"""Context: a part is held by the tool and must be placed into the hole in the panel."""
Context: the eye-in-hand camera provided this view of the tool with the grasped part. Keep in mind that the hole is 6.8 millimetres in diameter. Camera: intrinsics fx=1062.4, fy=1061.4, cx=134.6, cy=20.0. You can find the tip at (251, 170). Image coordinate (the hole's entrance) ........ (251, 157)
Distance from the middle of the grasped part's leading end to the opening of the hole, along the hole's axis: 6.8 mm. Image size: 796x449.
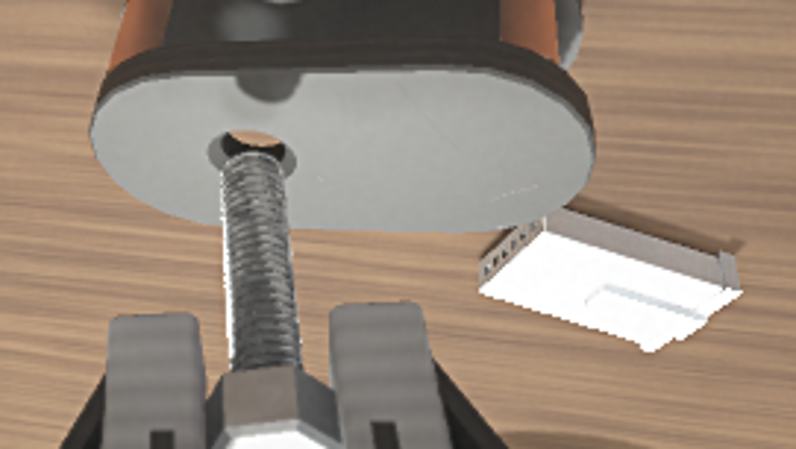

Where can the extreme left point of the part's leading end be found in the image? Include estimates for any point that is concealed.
(221, 169)
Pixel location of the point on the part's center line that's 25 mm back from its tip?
(270, 416)
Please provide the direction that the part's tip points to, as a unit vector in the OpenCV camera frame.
[0.03, -0.65, 0.76]
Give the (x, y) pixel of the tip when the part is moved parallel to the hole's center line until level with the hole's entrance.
(260, 114)
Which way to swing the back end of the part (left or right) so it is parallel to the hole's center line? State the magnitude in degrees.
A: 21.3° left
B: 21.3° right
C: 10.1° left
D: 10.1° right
C
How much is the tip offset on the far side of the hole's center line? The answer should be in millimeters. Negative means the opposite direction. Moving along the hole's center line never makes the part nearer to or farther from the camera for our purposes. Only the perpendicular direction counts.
-7
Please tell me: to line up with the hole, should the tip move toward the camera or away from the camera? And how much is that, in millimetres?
Away, 7 mm
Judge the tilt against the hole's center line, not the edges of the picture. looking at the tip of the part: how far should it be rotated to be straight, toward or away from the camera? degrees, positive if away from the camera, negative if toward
-7.4°
